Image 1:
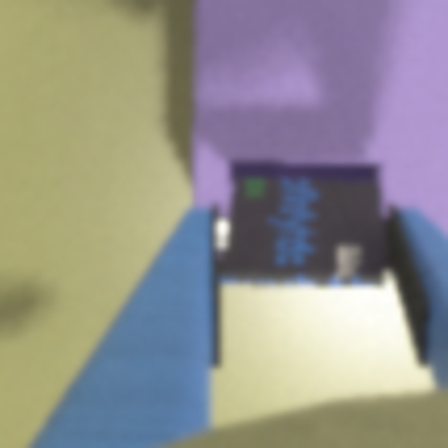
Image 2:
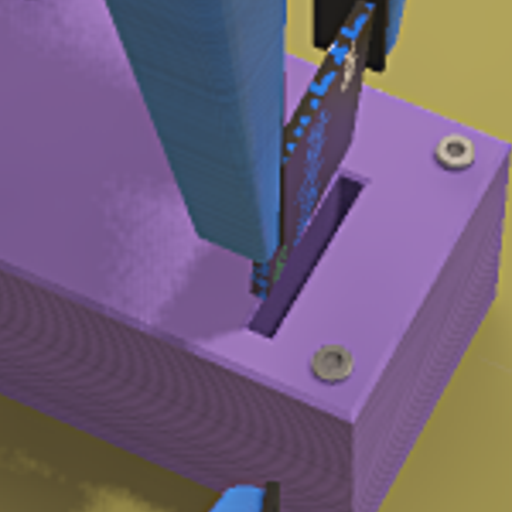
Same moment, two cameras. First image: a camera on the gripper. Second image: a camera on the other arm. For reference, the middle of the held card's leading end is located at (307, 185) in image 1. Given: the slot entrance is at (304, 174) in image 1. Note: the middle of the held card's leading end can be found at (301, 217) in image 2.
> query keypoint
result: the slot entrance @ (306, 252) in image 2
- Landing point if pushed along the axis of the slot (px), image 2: (303, 251)
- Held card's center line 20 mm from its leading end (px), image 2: (312, 139)
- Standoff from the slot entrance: 7.5 mm
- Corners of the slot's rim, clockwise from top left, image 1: (228, 162), (380, 165), (379, 186), (227, 183)
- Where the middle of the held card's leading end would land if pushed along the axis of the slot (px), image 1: (304, 171)
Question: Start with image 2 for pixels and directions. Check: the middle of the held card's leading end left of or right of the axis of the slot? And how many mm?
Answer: 0.4 mm left
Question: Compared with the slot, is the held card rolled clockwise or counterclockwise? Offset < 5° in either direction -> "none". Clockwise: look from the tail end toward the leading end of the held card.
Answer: none
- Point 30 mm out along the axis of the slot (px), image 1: (317, 234)
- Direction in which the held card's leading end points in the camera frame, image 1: [0.08, -0.45, 0.89]
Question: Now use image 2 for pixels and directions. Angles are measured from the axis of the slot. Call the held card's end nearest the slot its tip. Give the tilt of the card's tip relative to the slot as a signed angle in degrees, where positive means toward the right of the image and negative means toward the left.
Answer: -5°
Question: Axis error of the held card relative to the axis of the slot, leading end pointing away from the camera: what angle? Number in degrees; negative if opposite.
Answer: +8
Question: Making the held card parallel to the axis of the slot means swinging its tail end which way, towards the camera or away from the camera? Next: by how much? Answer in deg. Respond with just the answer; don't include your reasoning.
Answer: 8° away
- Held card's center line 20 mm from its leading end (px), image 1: (305, 242)
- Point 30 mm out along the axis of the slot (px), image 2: (300, 106)
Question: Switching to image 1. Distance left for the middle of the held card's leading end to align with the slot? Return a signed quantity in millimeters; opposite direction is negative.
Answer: +0.1
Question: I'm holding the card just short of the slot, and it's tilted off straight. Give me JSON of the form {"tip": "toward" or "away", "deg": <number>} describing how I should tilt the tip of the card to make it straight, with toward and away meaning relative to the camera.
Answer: {"tip": "away", "deg": 6}
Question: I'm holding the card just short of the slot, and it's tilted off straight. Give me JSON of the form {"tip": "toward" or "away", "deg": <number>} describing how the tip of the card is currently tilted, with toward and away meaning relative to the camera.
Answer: {"tip": "toward", "deg": 6}
